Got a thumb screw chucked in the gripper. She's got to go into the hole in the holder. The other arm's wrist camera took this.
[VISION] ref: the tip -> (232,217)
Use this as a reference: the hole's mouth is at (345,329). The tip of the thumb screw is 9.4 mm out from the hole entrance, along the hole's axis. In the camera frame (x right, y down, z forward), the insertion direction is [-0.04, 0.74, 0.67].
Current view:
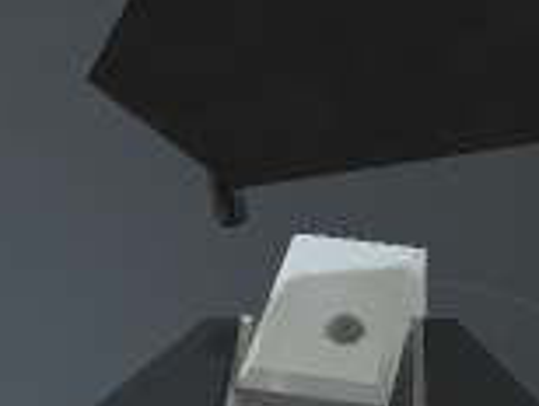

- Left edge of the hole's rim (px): (326,331)
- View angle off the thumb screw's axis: 48°
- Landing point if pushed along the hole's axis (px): (240,272)
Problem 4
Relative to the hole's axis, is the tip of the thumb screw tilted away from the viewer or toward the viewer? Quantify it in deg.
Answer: Unclear from this view: somewhere between 19° toward and 14° away. A closer look or another angle would help.
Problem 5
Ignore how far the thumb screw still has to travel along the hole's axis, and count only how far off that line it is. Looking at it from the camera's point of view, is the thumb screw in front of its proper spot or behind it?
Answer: behind
